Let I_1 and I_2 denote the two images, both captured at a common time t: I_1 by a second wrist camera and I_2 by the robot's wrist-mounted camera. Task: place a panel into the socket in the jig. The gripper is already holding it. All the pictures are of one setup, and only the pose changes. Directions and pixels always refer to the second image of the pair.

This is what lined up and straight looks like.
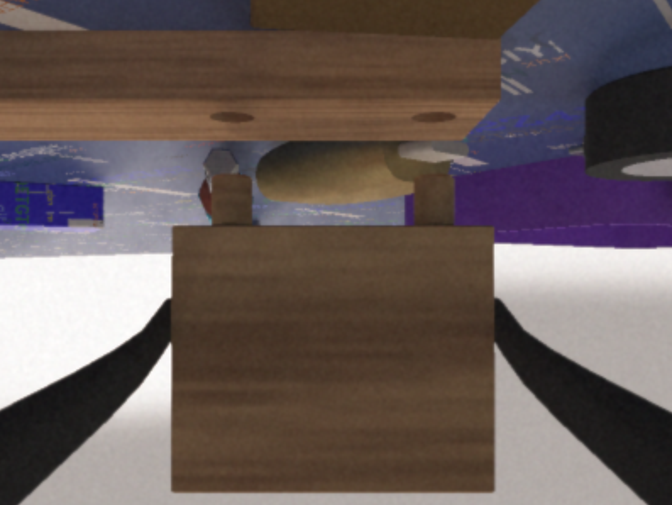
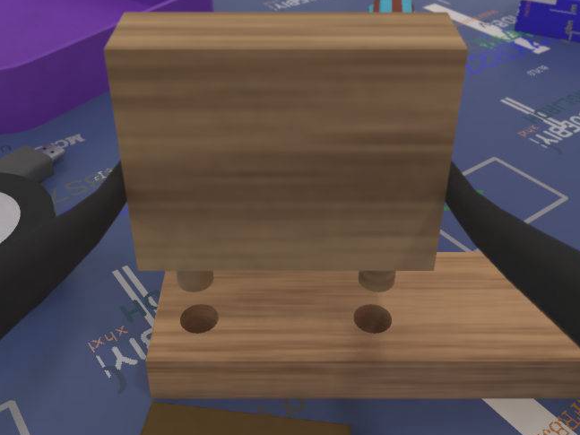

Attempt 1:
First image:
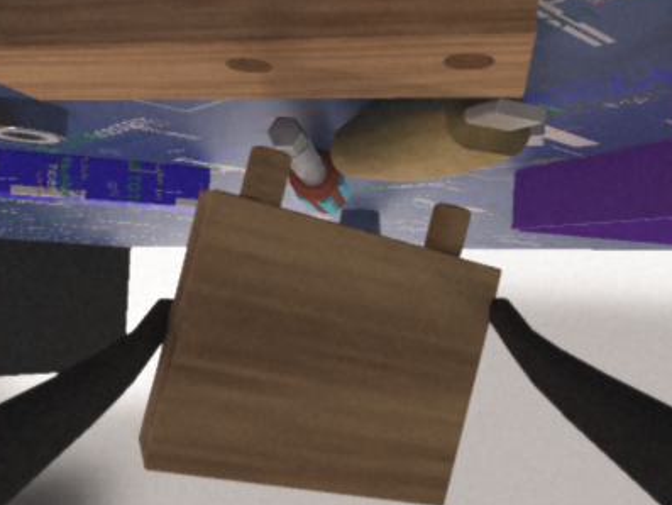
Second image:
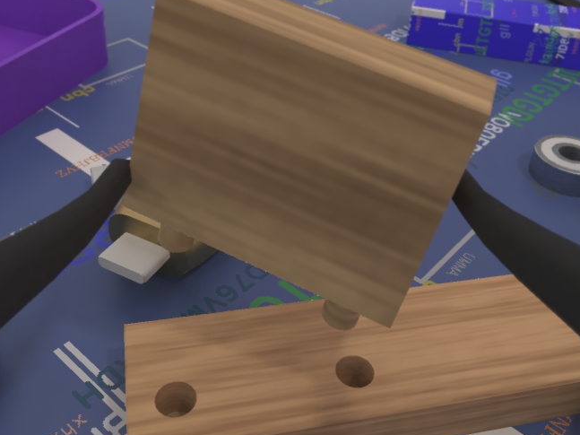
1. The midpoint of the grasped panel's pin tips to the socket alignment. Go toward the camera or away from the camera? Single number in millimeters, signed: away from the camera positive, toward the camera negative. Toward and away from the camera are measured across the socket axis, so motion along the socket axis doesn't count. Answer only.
-11.8
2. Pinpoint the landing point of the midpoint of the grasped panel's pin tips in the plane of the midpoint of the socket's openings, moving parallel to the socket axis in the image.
(252, 338)

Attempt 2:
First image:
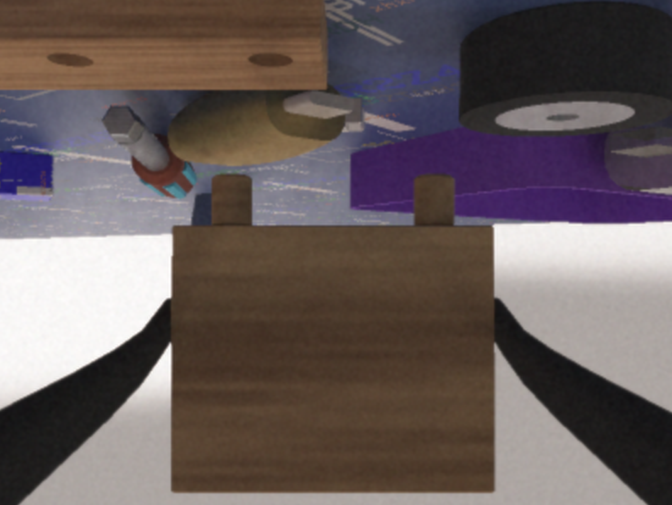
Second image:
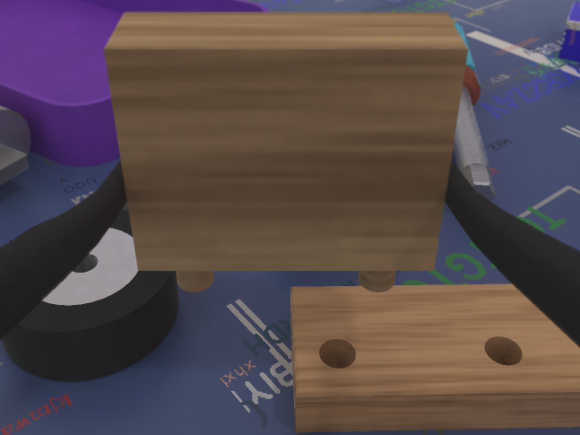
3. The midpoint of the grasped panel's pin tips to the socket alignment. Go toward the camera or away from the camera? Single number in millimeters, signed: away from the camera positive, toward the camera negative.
5.0
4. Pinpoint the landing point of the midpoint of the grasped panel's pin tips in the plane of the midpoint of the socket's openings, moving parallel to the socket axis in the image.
(285, 352)

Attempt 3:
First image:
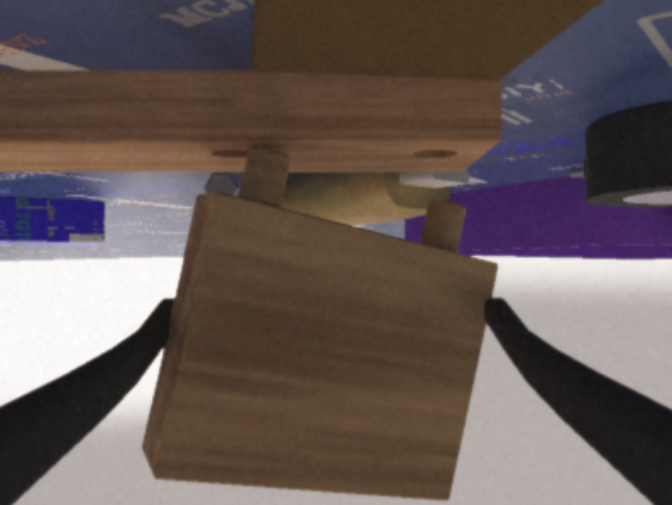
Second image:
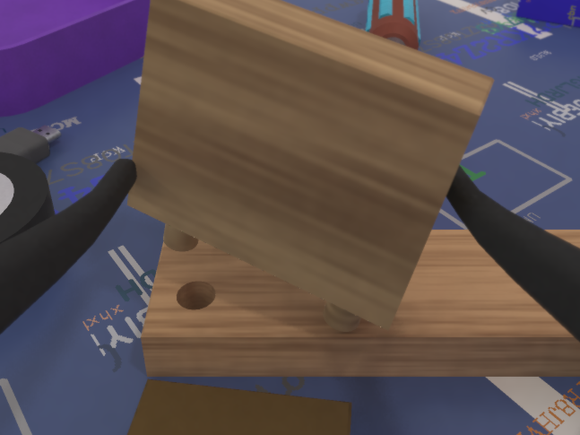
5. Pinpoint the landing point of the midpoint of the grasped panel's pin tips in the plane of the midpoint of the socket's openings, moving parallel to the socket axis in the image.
(258, 295)

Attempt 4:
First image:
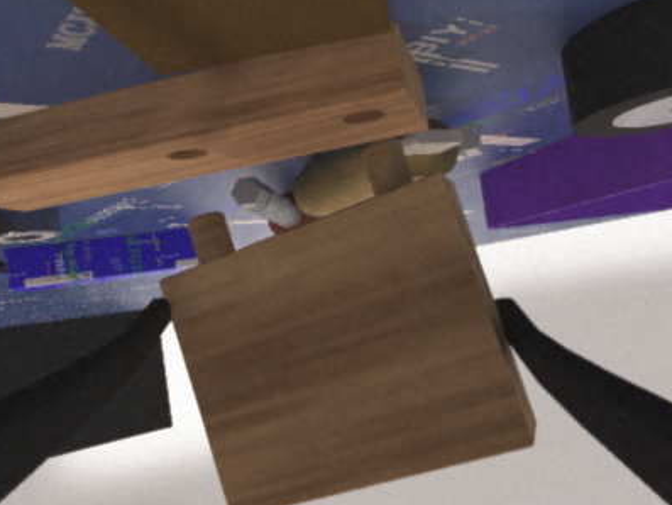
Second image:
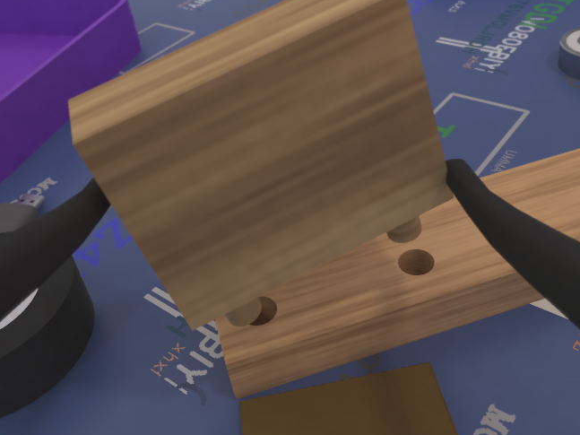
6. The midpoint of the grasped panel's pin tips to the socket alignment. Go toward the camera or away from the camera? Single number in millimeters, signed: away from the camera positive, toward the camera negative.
5.5
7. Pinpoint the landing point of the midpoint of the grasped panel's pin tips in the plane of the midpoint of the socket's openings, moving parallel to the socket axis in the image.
(331, 306)

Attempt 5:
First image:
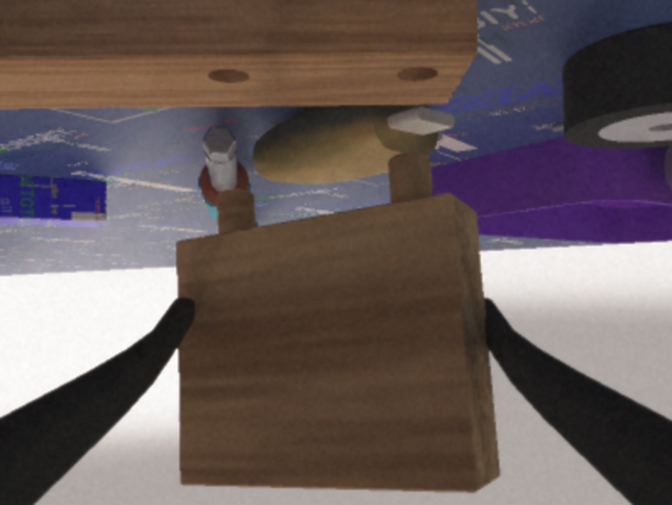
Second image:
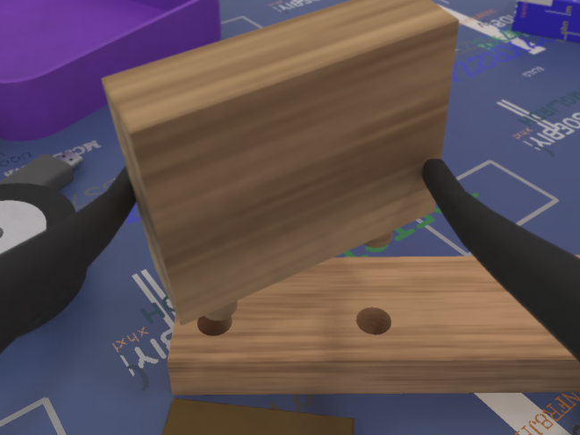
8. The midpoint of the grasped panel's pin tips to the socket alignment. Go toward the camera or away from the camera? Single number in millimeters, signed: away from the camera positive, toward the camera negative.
4.5
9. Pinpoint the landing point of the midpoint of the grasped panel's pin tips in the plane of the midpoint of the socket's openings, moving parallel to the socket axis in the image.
(300, 336)
